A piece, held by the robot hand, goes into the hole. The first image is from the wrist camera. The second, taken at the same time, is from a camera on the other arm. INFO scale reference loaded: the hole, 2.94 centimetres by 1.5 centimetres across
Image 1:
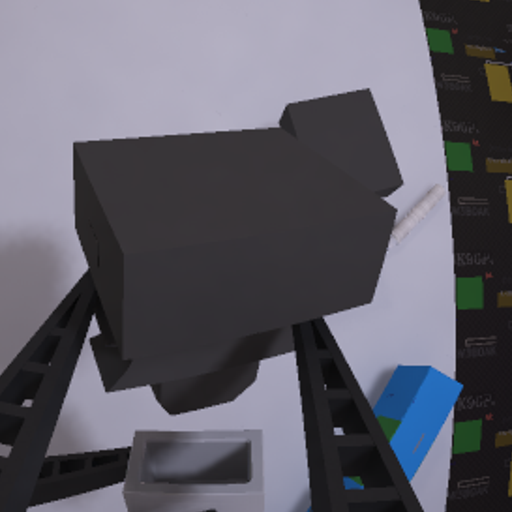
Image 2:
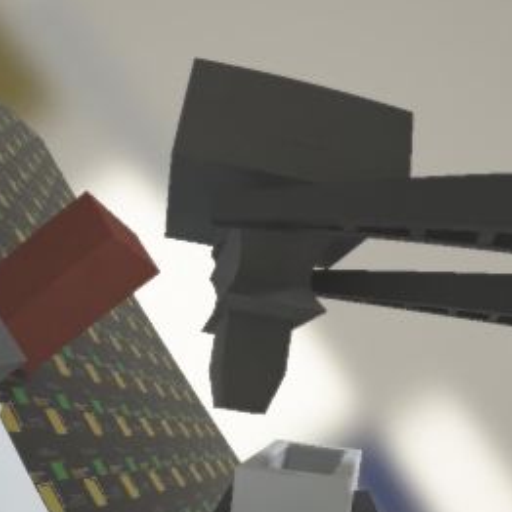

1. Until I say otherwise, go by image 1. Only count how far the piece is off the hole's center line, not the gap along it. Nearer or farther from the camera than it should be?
farther

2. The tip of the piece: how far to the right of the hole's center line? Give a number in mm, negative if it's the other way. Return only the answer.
+2

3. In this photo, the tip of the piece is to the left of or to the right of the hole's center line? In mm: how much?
right, 2 mm

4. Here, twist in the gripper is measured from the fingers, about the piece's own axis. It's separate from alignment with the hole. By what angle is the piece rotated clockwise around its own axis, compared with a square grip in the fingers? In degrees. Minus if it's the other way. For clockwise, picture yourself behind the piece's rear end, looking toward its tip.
-24

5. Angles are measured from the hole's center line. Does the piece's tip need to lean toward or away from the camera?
It needs to lean toward the camera.

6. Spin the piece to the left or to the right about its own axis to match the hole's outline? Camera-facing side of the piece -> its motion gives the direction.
left

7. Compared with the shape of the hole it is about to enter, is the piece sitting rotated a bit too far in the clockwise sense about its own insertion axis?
No

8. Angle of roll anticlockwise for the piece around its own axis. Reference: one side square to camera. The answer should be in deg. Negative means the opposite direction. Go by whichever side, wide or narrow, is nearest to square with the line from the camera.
+26

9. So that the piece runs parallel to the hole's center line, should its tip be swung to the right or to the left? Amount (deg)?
right, 9°

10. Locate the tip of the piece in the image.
(196, 396)

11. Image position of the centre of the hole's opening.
(195, 460)

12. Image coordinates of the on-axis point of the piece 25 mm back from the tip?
(205, 334)

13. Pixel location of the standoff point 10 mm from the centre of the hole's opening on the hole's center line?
(193, 439)

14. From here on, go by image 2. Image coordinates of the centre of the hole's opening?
(306, 456)

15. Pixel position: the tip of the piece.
(237, 411)

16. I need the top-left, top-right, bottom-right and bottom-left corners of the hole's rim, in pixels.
(259, 464), (287, 442), (344, 450), (331, 474)

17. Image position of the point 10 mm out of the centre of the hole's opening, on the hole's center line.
(311, 414)

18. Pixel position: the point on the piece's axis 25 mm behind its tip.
(253, 308)

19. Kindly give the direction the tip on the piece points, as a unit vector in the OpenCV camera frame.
[-0.15, 0.98, -0.16]

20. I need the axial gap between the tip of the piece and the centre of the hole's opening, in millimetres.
9 mm

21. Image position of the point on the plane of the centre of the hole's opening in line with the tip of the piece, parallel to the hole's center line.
(234, 446)

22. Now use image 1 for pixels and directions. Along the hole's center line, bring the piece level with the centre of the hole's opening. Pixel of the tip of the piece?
(198, 415)

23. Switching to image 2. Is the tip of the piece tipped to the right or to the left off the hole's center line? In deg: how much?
left, 2°

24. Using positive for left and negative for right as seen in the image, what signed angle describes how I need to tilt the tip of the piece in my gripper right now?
-2°
